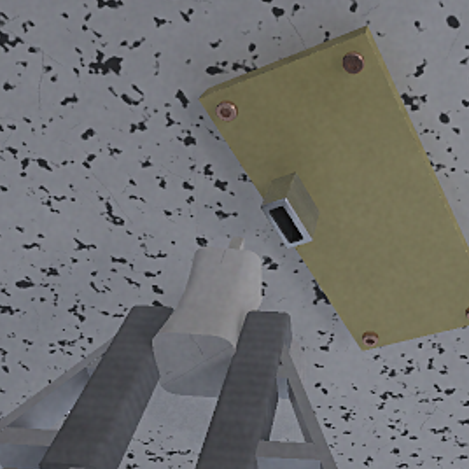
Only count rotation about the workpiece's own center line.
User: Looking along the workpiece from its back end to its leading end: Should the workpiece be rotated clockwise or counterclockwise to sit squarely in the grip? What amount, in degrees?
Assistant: Counterclockwise, 5°
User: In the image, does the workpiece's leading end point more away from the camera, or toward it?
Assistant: Away
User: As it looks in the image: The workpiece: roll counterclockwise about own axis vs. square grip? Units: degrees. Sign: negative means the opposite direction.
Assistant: -5
